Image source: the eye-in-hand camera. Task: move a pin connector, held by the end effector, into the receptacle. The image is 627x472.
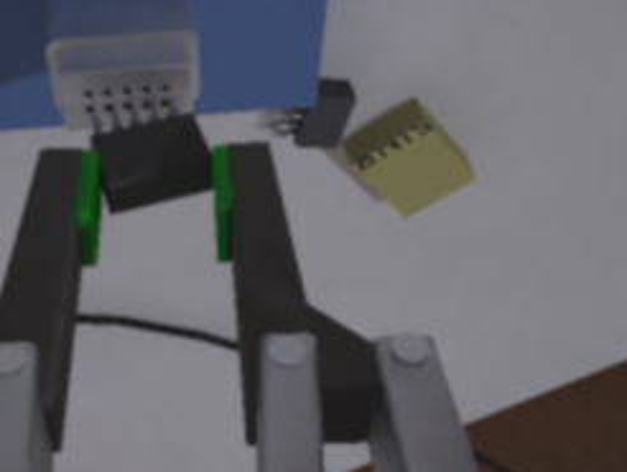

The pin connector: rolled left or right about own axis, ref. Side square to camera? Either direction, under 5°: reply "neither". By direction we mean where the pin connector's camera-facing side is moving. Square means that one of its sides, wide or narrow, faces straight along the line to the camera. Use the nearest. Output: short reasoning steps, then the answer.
Across its leading end, its midline runs from [91, 124] to [172, 106]
Square to the camera, that would run from [93, 131] to [171, 99]
So it's rolled about 13° right
Answer: right
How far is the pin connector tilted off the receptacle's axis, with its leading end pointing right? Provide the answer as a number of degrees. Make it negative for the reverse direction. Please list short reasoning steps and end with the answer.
Leading end at [132, 115]
10 mm back along its center line: [147, 151]
If it were straight, that would be at [135, 153]
The difference has a component of 12.0 px right
At about 5.75 px/mm, that's 12.0 / 5.75 = 2.1 mm
Its rear end leans asin(2.1 / 10) = 12° that way, so its leading end points left
Answer: -12
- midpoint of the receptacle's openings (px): [127, 99]
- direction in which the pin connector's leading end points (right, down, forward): [-0.31, -0.69, 0.65]
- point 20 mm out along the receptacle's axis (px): [132, 176]
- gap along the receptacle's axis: 3.5 mm
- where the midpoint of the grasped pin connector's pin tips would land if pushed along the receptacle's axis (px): [131, 103]
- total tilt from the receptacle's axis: 12°
